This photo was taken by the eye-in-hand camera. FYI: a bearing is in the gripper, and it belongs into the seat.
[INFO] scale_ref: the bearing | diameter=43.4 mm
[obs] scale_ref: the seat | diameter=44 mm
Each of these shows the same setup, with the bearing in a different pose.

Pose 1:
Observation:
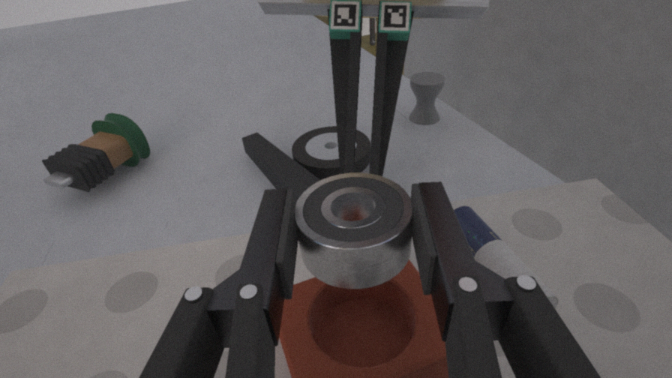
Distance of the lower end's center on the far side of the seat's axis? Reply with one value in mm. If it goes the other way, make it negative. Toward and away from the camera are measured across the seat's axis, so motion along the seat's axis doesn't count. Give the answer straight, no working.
12.7
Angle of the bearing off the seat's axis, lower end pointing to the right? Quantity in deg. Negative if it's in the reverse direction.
0.7
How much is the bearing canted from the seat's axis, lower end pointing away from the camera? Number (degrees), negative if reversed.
-1.3
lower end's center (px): [355, 244]
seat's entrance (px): [361, 314]
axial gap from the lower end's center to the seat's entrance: 28.3 mm

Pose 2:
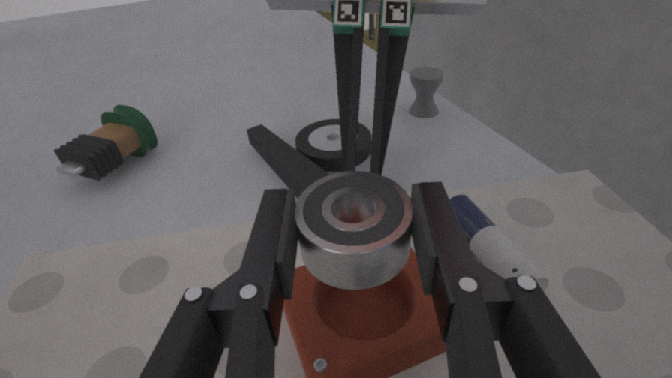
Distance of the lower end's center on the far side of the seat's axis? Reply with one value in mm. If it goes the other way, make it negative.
1.9
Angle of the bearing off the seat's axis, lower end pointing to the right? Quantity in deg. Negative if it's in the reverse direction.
0.0
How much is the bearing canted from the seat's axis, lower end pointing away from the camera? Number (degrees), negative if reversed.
1.9
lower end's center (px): [354, 243]
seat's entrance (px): [364, 293]
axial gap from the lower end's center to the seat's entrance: 30.2 mm

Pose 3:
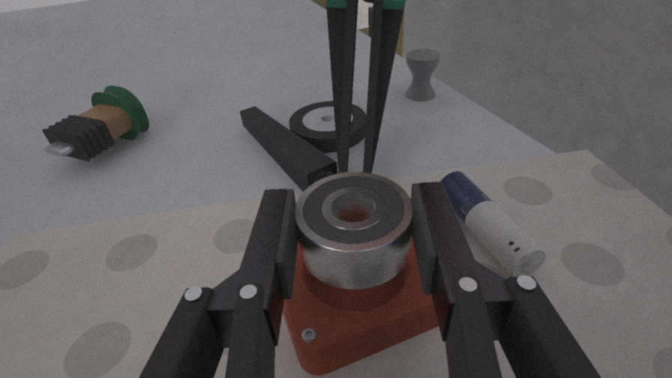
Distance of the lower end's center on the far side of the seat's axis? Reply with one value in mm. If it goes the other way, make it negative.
-2.7
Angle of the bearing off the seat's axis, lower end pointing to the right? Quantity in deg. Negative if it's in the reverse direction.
0.0
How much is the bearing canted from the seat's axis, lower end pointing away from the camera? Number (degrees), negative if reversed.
0.0
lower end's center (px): [354, 244]
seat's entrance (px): [355, 265]
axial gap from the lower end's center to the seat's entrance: 16.3 mm
